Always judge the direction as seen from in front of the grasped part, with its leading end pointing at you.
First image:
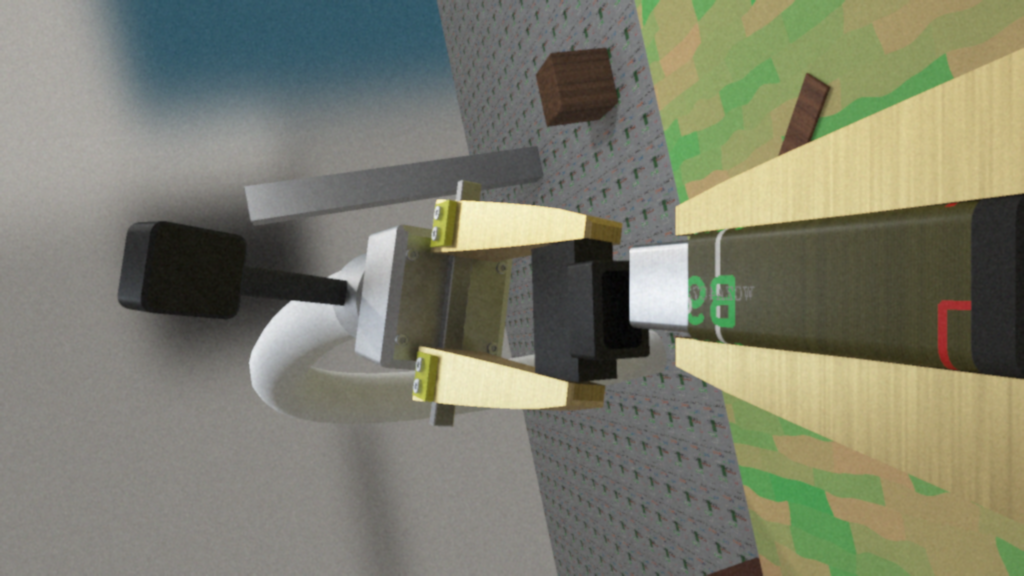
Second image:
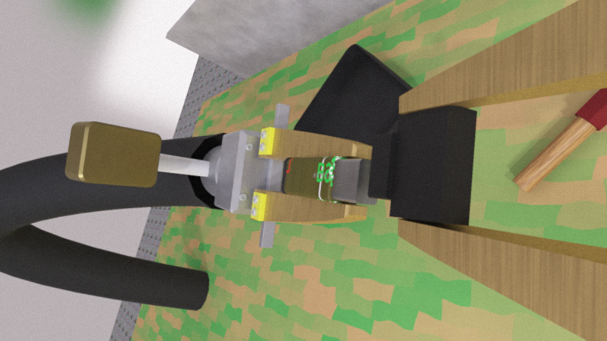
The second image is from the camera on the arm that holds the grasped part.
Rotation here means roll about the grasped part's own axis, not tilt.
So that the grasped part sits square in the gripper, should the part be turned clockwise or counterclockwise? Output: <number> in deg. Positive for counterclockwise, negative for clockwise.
-7.8
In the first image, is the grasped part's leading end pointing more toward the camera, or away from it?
Toward
